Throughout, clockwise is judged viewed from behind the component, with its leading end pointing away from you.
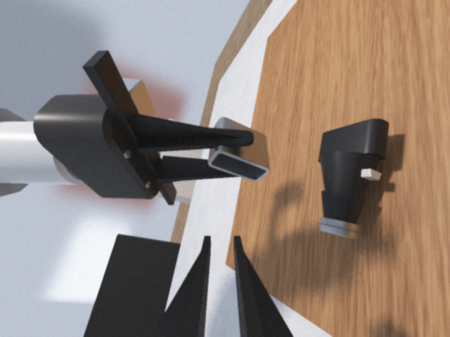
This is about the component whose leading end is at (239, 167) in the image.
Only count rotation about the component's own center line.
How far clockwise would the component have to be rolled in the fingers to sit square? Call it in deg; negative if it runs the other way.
30

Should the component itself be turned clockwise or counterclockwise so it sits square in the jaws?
clockwise
